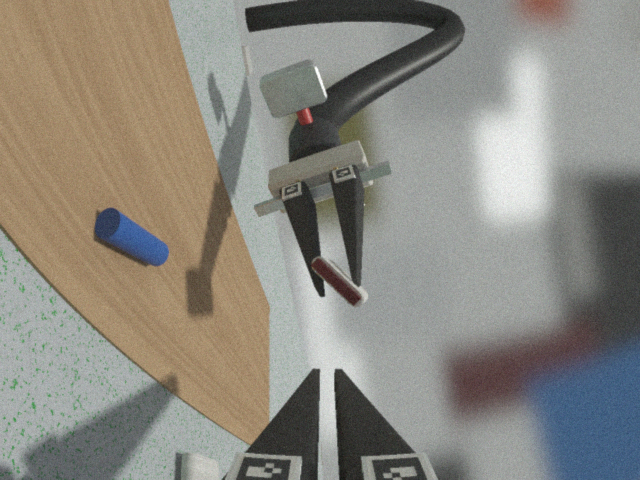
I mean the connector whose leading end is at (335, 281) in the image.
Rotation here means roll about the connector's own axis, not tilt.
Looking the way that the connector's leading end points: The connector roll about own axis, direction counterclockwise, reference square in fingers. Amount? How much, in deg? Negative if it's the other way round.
-31
